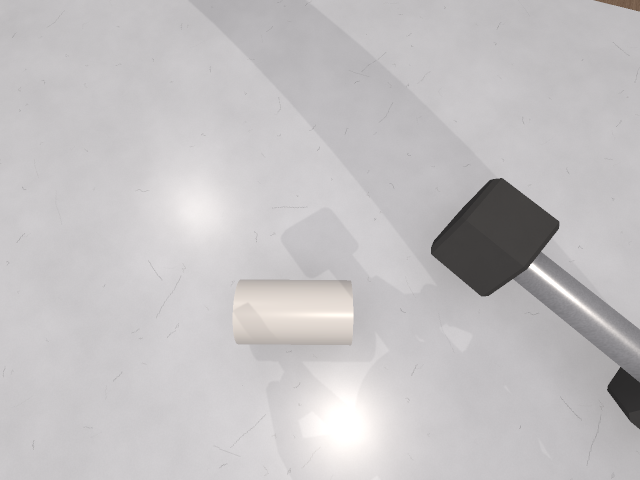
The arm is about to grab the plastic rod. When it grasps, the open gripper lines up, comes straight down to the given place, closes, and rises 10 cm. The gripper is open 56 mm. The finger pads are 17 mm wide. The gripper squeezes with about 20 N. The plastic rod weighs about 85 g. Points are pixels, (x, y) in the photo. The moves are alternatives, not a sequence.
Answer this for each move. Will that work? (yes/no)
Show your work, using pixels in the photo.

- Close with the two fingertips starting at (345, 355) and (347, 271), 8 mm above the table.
Way in: clear.
The fingers overlap it by 33 mm from their tips.
Width at the pads: 40 mm
Once gripped, the pads press on it head-on.
Weight: about 85 g
Center of mass: (295, 311), 34 mm horizontally from the middle of where it's gripped
The pads can hold that.
Answer: yes

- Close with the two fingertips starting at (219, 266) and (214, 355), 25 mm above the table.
Way in: clear.
Between the pads: nothing. They close 5 mm to the side of it.
Answer: no

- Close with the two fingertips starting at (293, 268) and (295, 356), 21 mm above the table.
Way in: clear.
The fingers overlap it by 20 mm from their tips.
Width at the pads: 41 mm
Once gripped, the pads press on it about 5° from head-on.
Weight: about 85 g
Center of mass: (295, 311), 1 mm horizontally from the middle of where it's gripped
The pads can hold that.
Answer: yes

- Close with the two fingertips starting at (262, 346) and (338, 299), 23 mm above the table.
Way in: a finger hits the plastic rod at (347, 308).
Answer: no

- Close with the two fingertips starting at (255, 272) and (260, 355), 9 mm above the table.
Way in: clear.
The fingers overlap it by 32 mm from their tips.
Width at the pads: 42 mm
Once gripped, the pads press on it head-on.
Weight: about 85 g
Center of mass: (295, 311), 27 mm horizontally from the middle of where it's gripped
The pads can hold that.
Answer: yes

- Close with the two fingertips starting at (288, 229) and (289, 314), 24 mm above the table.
Way in: a finger hits the plastic rod at (301, 312).
Answer: no
